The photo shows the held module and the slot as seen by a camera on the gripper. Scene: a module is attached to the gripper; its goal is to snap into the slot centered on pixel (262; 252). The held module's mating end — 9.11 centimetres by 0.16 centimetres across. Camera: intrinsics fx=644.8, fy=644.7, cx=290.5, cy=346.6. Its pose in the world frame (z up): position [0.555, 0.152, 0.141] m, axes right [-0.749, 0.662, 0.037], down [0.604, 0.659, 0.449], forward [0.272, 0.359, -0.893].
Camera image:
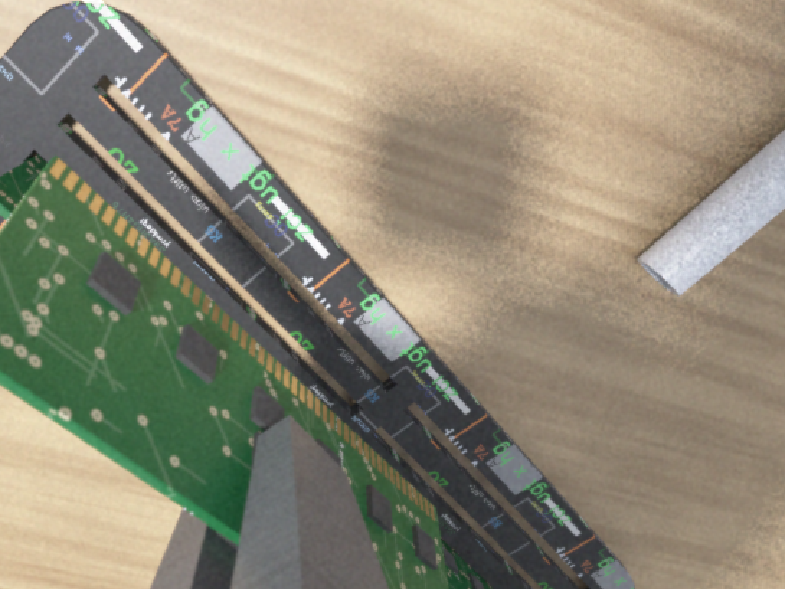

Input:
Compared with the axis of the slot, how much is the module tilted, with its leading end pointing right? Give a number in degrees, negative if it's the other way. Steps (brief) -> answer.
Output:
Leading end at (284, 372)
10 mm back along its center line: (281, 419)
If it were straight, that would be at (286, 405)
The difference has a component of 5.2 px left
At about 6.85 px/mm, that's 5.2 / 6.85 = 0.8 mm
Its back end leans asin(0.8 / 10) = 5° that way, so its leading end points right
Final answer: 5

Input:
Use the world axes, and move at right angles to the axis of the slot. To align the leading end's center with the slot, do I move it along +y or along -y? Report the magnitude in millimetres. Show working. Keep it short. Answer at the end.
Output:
Move right ≈ -3.4 mm, along [-0.76, 0.65, 0.00]
Move to the far side ≈ -4.9 mm, along [0.65, 0.76, 0.00]
y: -3.4 × 0.65 + -4.9 × 0.76 = -5.9 mm
Final answer: 5.9 mm -y

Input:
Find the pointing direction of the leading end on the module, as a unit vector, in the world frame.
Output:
[-0.22, -0.14, -0.96]

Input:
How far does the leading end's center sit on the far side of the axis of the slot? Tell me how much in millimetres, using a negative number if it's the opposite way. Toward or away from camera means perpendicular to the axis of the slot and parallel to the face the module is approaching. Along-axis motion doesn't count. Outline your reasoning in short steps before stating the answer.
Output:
Leading end at (284, 372), slot at (262, 252)
Gap along the axis ≈ 45.1 mm
Pushed straight in, it lands at (278, 273)
Its miss has a component of 21.2 px to the far side
Scale that way ≈ 4.34 px/mm
Offset = 21.2 / 4.34 = 4.9 mm
Final answer: 4.9

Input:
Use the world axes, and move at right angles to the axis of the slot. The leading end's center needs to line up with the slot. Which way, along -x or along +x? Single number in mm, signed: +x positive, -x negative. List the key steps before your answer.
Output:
Move right ≈ -3.4 mm, along [-0.76, 0.65, 0.00]
Move to the far side ≈ -4.9 mm, along [0.65, 0.76, 0.00]
x: -3.4 × -0.76 + -4.9 × 0.65 = -0.6 mm
Final answer: -0.6

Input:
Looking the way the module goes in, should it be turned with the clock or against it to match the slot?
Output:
Against it

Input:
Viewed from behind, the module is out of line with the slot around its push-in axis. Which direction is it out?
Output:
Clockwise

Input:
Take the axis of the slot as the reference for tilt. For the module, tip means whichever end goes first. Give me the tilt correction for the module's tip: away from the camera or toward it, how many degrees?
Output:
Away from the camera, 15°

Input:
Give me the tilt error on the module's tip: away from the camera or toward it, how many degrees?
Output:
Toward the camera, 15°

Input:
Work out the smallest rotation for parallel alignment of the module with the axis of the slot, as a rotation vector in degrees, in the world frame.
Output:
[8, -13, 0]

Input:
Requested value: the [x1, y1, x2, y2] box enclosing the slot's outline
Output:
[94, 76, 396, 391]

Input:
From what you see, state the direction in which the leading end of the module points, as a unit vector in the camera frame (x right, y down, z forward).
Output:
[0.04, -0.66, 0.75]

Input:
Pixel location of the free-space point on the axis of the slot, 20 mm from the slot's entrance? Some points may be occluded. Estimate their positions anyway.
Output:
(262, 286)

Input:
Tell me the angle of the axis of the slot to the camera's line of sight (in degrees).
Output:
18
